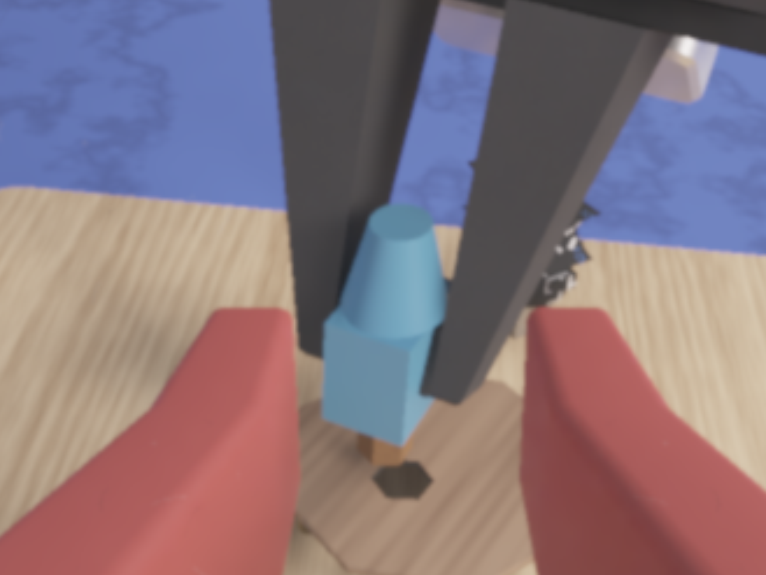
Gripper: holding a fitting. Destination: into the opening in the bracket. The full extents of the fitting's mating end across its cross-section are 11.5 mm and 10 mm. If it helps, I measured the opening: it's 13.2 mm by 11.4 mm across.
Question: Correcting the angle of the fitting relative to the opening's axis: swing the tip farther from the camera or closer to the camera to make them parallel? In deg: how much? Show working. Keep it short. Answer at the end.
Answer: Tip at (384, 449)
50 mm back along its center line: (399, 248)
If it were straight, that would be at (399, 248)
The difference has a component of 0.0 px farther from the camera
At about 3.09 px/mm, that's 0.0 / 3.09 = 0.0 mm
Its rear end leans asin(0.0 / 50) = 0° that way
Answer: 0°

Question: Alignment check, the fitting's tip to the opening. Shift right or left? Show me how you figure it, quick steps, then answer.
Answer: Tip at (384, 449), opening at (402, 479)
Gap along the axis ≈ 2.8 mm
Pushed straight in, it lands at (383, 459)
Its miss has a component of 20.6 px left
Scale that way ≈ 4.81 px/mm
Offset = 20.6 / 4.81 = 4.3 mm
Answer: right

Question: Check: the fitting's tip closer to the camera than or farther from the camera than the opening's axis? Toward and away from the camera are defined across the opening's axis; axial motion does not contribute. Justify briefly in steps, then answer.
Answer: Tip at (384, 449), opening at (402, 479)
Gap along the axis ≈ 2.8 mm
Pushed straight in, it lands at (383, 459)
Its miss has a component of 18.2 px farther from the camera
Scale that way ≈ 3.36 px/mm
Offset = 18.2 / 3.36 = 5.4 mm
Answer: farther

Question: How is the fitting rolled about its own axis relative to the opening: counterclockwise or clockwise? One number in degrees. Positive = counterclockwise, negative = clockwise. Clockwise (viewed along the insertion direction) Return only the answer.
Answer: 6
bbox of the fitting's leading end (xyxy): [359, 434, 409, 465]
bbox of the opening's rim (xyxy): [372, 459, 432, 499]
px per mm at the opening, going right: 4.9
